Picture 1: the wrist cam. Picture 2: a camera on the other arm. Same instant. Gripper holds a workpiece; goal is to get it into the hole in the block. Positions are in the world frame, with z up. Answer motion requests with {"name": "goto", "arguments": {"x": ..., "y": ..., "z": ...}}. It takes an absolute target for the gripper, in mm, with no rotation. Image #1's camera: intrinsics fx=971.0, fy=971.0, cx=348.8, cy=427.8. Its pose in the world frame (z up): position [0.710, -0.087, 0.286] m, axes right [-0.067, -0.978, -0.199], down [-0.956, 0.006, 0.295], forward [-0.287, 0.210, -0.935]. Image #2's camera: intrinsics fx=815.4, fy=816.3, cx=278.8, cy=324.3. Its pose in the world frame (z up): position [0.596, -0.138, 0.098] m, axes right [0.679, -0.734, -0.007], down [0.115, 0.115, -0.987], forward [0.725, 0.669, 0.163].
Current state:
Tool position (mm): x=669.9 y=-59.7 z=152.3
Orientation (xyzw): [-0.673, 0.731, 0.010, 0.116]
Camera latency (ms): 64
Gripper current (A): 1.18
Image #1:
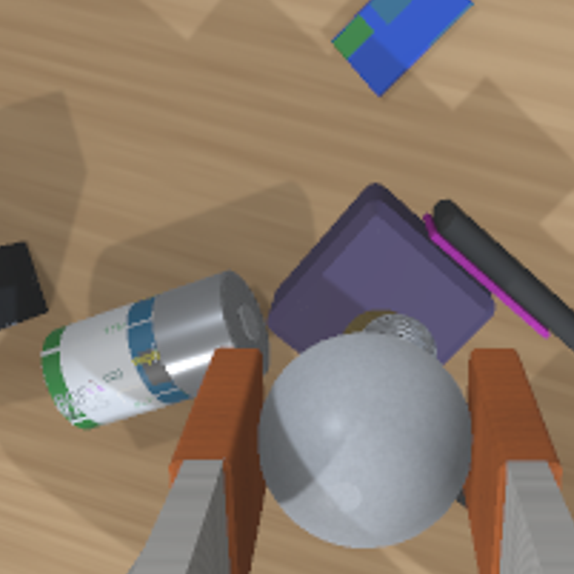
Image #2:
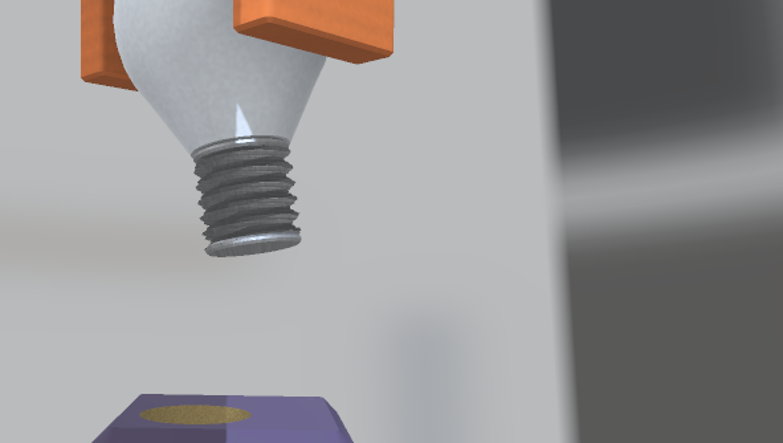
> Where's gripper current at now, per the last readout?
1.18 A
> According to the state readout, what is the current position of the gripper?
x=669.9 y=-59.7 z=152.3
